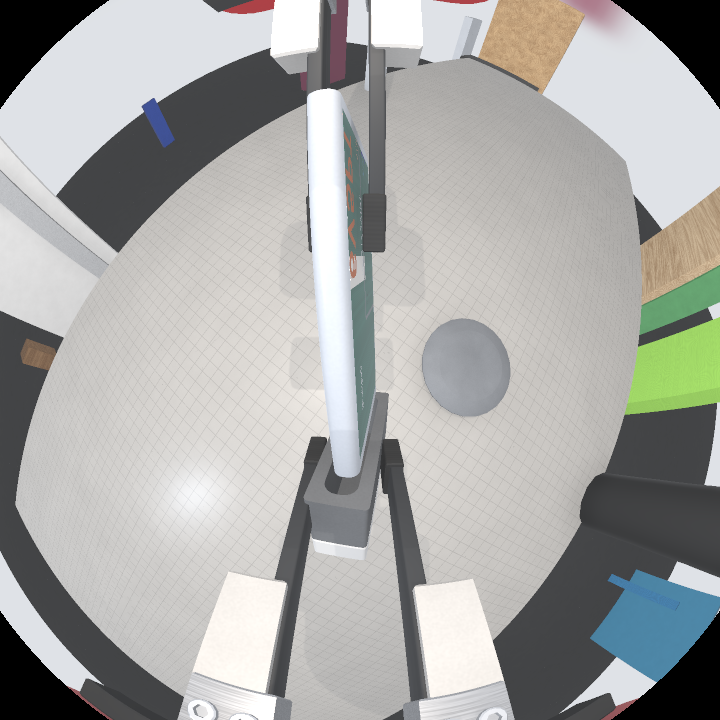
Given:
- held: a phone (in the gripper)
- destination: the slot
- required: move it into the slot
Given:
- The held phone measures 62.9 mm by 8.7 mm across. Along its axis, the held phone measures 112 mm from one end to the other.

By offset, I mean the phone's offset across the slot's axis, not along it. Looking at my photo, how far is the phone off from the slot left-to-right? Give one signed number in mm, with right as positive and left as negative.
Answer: +1 mm
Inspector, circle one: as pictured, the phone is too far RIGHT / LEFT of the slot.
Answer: Right
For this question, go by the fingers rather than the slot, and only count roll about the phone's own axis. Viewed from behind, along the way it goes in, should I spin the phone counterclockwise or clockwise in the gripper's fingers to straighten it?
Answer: counterclockwise
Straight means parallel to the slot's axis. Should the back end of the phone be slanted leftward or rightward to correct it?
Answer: It should be slanted rightward.
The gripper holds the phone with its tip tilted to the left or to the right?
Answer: The tip is tilted to the right.
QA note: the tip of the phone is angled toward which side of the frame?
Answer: Right
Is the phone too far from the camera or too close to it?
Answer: Too far from the camera, by 4 mm.
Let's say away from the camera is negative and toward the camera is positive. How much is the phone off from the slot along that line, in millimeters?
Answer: -4 mm
